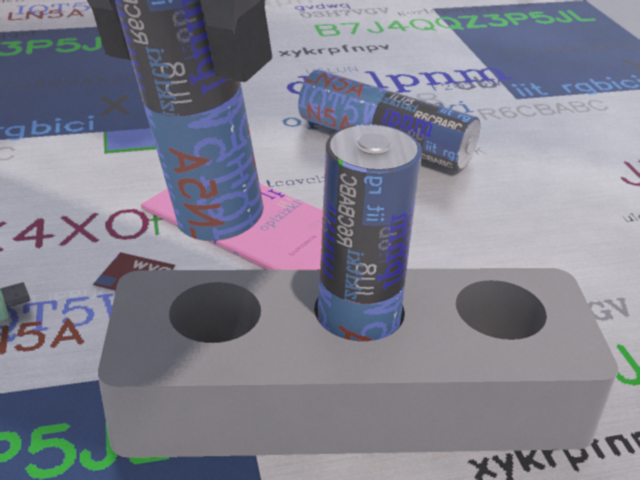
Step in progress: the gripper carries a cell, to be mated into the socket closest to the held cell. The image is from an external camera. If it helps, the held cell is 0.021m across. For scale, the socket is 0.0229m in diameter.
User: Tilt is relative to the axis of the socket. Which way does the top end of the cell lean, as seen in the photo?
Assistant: Left
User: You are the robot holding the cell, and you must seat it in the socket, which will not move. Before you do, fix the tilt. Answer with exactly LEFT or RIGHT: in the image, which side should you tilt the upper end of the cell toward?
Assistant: RIGHT
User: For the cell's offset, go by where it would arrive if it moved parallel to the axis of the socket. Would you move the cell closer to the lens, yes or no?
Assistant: Yes
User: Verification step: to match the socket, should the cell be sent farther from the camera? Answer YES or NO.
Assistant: NO
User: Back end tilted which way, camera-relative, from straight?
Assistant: Toward the camera.
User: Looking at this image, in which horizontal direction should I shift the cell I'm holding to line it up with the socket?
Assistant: To the left.
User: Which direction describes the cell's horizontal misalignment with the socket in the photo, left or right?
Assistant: Right
